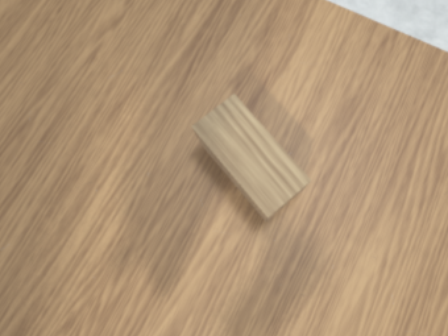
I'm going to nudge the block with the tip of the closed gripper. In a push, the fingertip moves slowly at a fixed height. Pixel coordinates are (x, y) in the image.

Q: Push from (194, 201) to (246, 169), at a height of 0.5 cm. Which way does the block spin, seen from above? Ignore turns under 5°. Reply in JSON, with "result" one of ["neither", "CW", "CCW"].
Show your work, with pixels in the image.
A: In the image, it goes mostly right.
The center of mass is at (250, 161). Projected to the push's height, it's at (251, 166).
The push's line passes through the center of mass.
Pushing right, through the center of mass, slides it with almost no turn.
Answer: {"result": "neither"}
